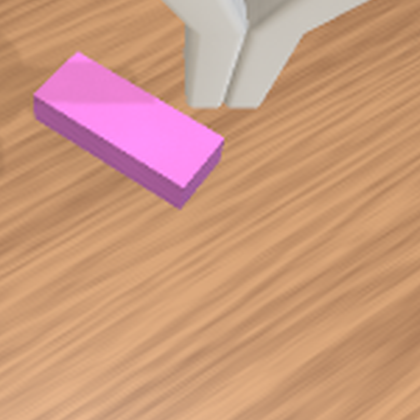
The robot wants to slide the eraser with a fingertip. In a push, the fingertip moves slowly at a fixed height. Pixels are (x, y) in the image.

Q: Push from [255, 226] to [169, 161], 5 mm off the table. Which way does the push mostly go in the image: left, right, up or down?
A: left

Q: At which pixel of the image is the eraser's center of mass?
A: [126, 128]

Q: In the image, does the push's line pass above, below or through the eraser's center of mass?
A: Through it

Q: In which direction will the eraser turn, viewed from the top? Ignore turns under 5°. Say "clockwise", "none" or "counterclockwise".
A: none
